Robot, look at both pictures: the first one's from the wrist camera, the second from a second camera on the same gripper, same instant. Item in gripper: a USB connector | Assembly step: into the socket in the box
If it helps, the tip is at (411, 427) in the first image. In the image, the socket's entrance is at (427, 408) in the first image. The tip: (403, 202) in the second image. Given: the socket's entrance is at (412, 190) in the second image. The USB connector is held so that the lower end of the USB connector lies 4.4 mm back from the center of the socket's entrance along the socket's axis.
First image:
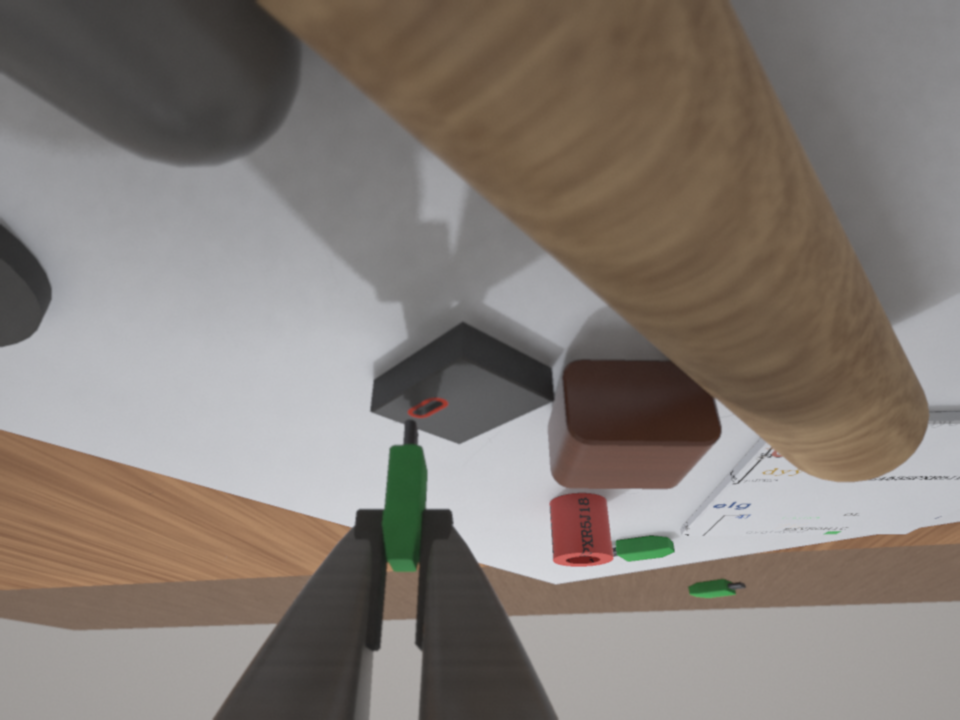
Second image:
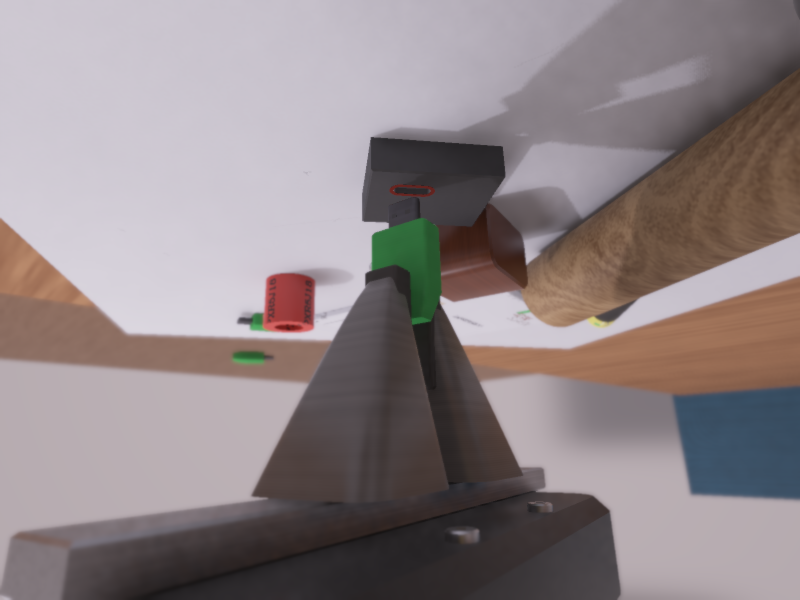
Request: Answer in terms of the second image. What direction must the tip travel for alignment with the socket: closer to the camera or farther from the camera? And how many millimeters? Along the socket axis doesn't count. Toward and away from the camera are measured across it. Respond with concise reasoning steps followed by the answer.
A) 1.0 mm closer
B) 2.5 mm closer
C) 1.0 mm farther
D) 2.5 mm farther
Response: The second image: tip at (403, 202), socket at (412, 190)
The first image: tip at (411, 427), socket at (427, 408)
Let g be the gap along the axis, d the offset away from the second image's camera, and s the offset to the right in the second image
s ≈ -2.1 mm
In the second image it looks 2.6 mm out along the axis: 0.87 g + 0.49 d + 0.01 s = 2.6
In the first image it looks -3.2 mm across the axis (right is positive): 0.9 d + 0.44 s = -3.2
Solving: g = 4.4 mm, d = -2.5 mm
So: D

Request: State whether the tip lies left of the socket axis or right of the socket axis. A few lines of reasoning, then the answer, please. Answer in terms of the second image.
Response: Tip at (403, 202), socket at (412, 190)
Gap along the axis ≈ 4.4 mm
Pushed straight in, it lands at (403, 185)
Its miss has a component of 8.9 px left
Scale that way ≈ 4.23 px/mm
Offset = 8.9 / 4.23 = 2.1 mm
So: left

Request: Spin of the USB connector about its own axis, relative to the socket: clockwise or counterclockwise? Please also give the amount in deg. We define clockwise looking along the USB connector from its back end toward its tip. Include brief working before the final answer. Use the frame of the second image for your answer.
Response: Across its tip, its midline runs from (389, 207) to (418, 197)
Matched to the socket, that would run from (386, 201) to (420, 203)
So it's rolled about 43° counterclockwise
So: counterclockwise, 43°
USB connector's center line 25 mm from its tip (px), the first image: (403, 546)
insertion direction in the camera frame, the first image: [0.00, -0.85, 0.53]
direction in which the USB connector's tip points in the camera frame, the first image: [0.00, -0.85, 0.53]
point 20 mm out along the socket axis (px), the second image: (414, 269)
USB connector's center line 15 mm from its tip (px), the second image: (405, 263)
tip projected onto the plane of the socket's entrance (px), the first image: (413, 409)

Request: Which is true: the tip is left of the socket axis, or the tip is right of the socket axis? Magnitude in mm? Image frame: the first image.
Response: left, 3.1 mm
